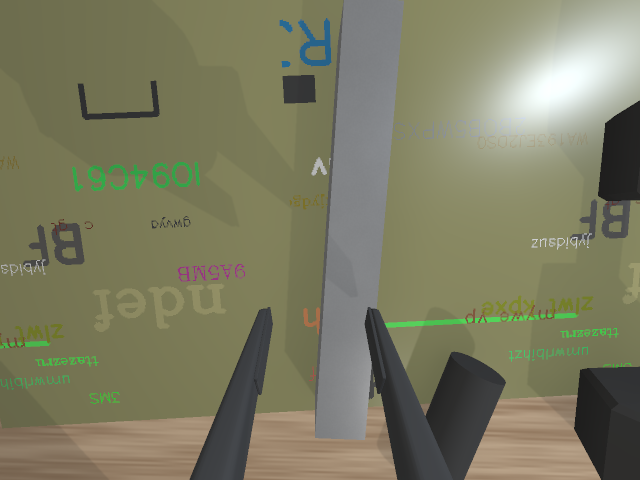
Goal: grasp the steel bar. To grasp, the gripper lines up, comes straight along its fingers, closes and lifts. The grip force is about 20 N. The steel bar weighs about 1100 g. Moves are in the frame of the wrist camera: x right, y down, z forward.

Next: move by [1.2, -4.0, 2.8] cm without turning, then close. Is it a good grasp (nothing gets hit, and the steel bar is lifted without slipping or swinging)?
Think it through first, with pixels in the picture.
Open fingertips: [304, 224] and [378, 224]
Their height above the table: 0.8 cm
Way in: clear.
The fingers overlap it by 2.7 cm from their tips.
Width at the pads: 2.5 cm
Once gripped, the pads press on it head-on.
Weight: about 1100 g
Center of mass: [351, 235]
The pads can hold that.
Answer: Yes

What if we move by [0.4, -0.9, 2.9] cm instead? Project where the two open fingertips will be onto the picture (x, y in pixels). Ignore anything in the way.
[289, 282] and [363, 282]

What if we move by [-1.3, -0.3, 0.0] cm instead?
[240, 309] and [335, 309]
